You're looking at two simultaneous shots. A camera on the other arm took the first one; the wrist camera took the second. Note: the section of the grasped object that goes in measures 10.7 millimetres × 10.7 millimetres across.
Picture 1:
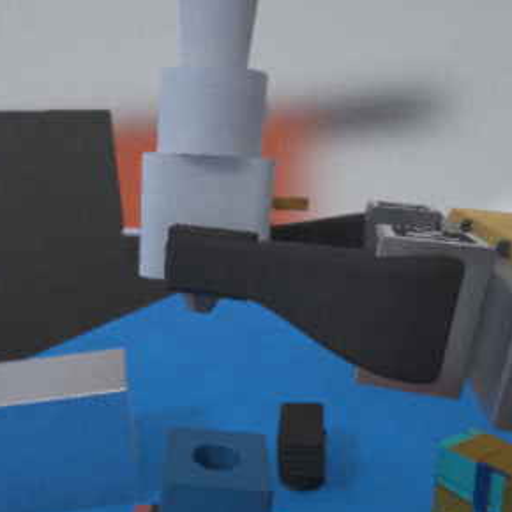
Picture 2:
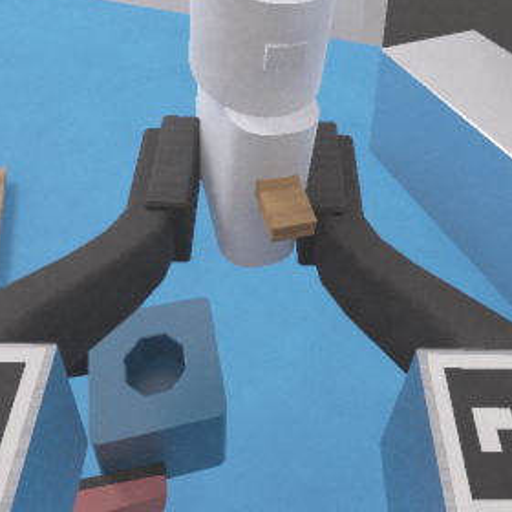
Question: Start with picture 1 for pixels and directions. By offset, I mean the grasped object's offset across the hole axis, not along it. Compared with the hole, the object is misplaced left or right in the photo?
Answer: Left
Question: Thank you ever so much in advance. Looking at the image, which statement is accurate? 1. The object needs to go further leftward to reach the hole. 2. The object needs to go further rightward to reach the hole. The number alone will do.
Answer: 2
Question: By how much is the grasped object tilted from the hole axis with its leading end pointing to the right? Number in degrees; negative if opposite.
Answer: +1
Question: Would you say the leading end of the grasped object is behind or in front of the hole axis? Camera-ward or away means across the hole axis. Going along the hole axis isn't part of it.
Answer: Behind
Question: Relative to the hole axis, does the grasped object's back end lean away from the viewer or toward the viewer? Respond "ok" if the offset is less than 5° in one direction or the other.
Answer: ok
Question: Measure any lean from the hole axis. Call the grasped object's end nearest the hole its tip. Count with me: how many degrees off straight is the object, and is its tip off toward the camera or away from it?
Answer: 3 degrees, toward the camera.
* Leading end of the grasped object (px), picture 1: (200, 310)
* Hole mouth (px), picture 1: (217, 456)
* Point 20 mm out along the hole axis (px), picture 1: (225, 377)
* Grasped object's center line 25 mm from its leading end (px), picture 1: (206, 205)
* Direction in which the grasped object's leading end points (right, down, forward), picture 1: [-0.05, 0.96, 0.29]
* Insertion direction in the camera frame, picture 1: [-0.07, 0.94, 0.33]
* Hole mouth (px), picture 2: (155, 363)
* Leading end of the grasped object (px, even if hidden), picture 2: (239, 225)
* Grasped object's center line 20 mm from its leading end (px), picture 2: (247, 144)
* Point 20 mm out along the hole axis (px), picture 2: (147, 307)
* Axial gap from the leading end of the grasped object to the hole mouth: 29.9 mm
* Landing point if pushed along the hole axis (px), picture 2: (236, 314)
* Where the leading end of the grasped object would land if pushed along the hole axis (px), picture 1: (191, 418)
